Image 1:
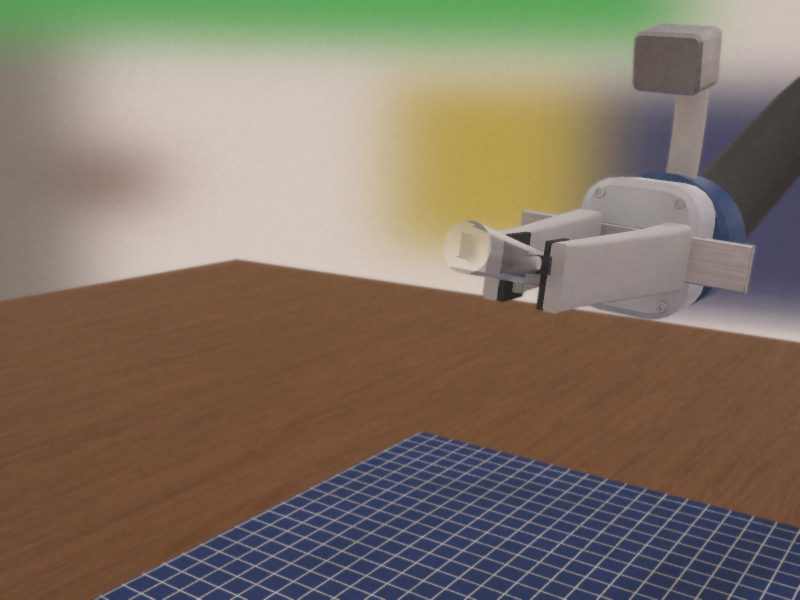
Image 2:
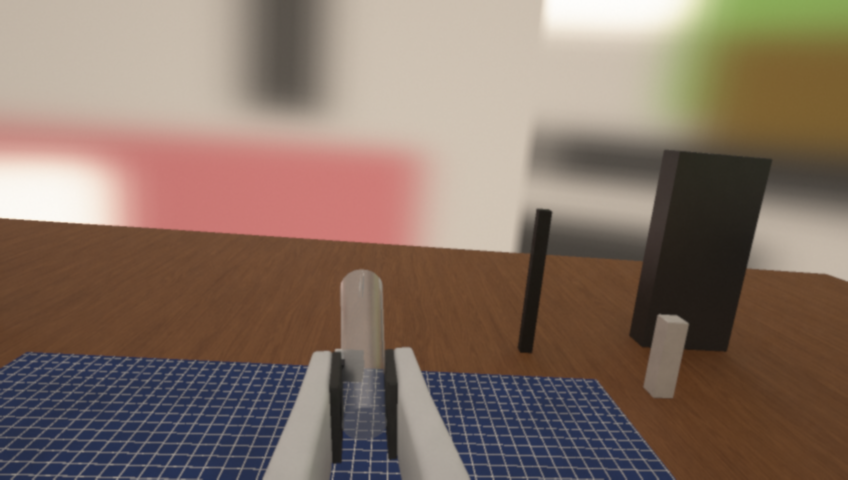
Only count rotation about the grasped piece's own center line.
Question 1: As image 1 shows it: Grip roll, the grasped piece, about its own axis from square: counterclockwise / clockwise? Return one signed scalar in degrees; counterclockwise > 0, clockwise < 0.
6
